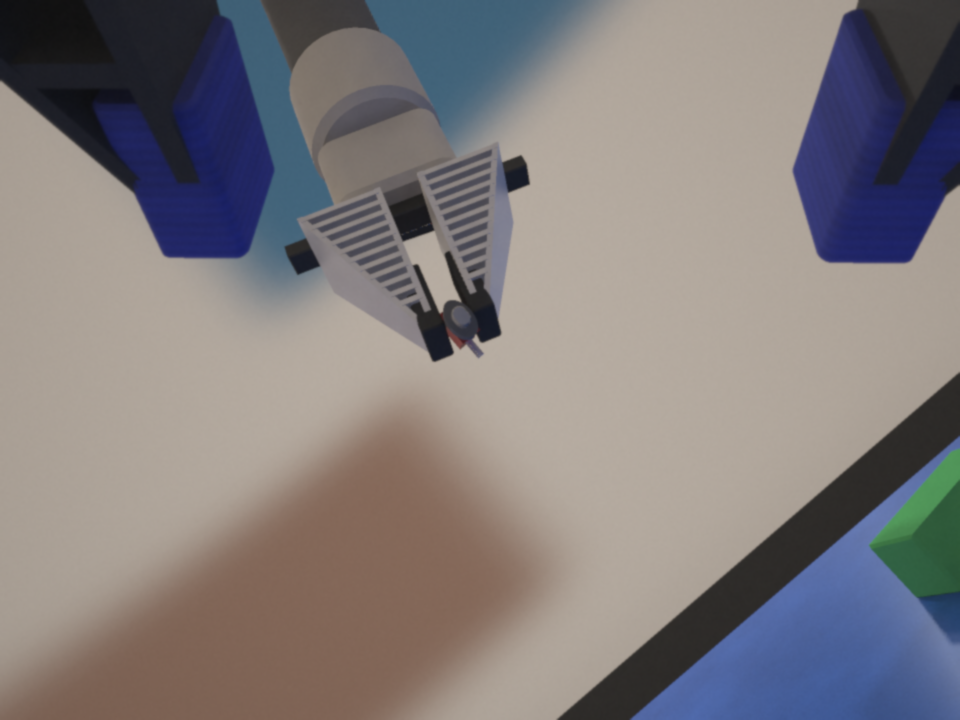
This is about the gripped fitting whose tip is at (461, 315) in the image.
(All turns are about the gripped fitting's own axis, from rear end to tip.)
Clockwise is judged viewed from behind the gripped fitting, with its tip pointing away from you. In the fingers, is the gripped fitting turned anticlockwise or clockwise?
Clockwise
